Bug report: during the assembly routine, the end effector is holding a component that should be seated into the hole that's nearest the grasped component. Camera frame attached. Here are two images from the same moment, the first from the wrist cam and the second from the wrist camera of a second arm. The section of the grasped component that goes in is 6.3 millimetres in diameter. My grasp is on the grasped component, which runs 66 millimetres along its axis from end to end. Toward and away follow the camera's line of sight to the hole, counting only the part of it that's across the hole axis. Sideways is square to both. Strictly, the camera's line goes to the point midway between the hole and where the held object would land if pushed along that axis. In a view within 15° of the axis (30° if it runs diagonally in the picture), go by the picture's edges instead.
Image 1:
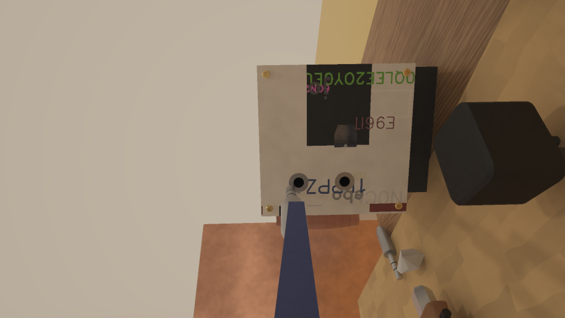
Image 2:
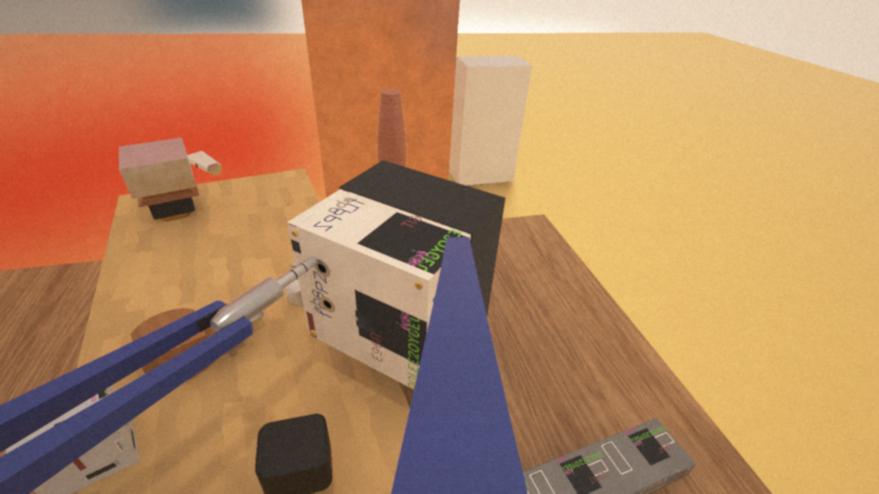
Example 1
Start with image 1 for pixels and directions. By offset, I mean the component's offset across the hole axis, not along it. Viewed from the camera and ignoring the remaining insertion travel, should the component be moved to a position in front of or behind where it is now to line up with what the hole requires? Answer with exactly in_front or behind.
in_front
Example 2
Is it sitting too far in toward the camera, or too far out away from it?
Too far out away from it
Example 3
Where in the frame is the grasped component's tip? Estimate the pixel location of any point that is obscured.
(290, 189)
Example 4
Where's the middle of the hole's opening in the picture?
(298, 182)
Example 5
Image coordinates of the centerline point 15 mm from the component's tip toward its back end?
(291, 197)
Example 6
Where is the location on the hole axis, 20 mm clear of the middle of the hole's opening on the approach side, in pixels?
(301, 191)
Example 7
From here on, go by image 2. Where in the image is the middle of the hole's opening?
(322, 268)
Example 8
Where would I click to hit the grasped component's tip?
(314, 260)
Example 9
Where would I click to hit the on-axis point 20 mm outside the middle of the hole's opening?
(297, 287)
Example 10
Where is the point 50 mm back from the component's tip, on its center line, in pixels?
(244, 308)
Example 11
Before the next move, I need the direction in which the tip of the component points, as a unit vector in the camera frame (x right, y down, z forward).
[0.52, -0.48, 0.71]
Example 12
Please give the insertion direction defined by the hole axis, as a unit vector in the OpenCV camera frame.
[0.49, -0.50, 0.71]
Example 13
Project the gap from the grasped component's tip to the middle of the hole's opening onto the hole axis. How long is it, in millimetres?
1 mm
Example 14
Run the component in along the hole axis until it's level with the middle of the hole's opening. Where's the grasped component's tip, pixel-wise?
(315, 259)
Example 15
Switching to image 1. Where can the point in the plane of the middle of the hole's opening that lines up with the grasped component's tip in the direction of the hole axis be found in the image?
(290, 188)
